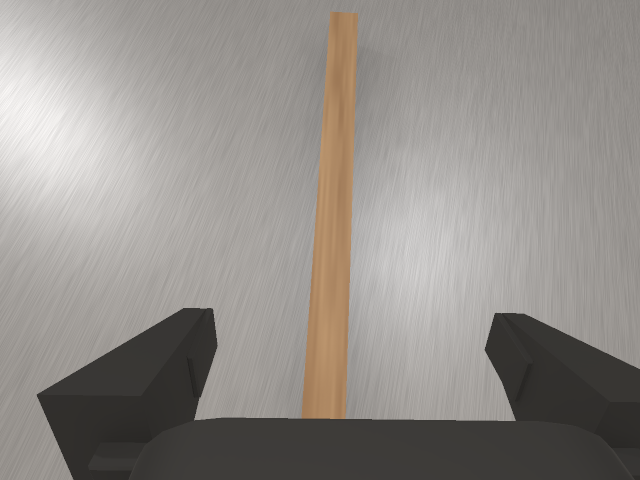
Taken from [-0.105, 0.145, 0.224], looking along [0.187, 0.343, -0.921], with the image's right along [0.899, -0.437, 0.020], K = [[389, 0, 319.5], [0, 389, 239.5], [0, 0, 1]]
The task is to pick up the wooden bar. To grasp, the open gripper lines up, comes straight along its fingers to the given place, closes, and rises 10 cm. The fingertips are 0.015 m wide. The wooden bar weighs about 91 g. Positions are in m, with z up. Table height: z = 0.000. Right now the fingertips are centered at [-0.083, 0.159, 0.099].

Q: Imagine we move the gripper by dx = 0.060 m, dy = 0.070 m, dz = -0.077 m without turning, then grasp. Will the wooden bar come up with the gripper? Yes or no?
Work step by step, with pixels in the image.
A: Open fingertips: [300, 198] and [447, 201]
Their height above the table: 0.023 m
Way in: clear.
The fingers overlap it by 0.015 m from their tips.
Width at the pads: 0.020 m
Once gripped, the pads press on it head-on.
Weight: about 91 g
Center of mass: [334, 186]
The pads can hold that.
Answer: Yes
